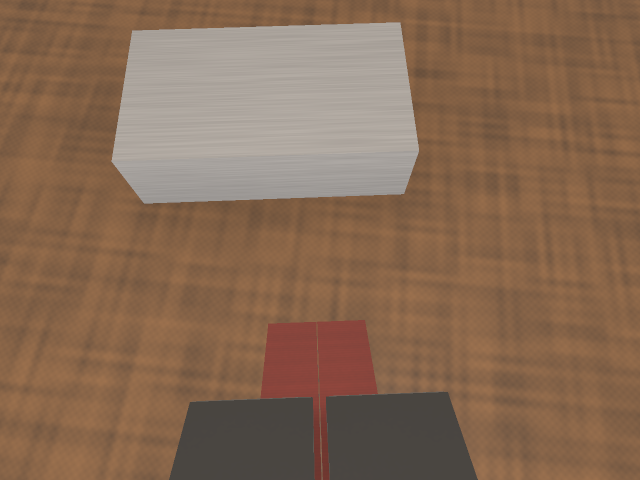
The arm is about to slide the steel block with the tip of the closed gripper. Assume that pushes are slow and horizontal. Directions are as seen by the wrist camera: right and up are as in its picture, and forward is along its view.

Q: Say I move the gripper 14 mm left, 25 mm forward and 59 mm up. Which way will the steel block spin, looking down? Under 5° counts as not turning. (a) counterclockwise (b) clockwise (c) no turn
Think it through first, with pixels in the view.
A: The push goes from (317, 341) to (268, 111).
In the view, it goes mostly up.
The center of mass is at (270, 113).
The push's line passes through the center of mass.
Pushing up, through the center of mass, slides it with almost no turn.
Answer: c
